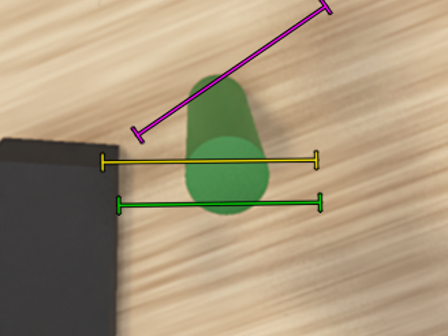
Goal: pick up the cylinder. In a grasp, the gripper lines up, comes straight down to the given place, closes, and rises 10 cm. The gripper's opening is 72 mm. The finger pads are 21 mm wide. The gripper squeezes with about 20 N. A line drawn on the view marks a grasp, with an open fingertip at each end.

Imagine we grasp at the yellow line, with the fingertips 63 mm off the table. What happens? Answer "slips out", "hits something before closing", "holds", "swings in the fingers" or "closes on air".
holds
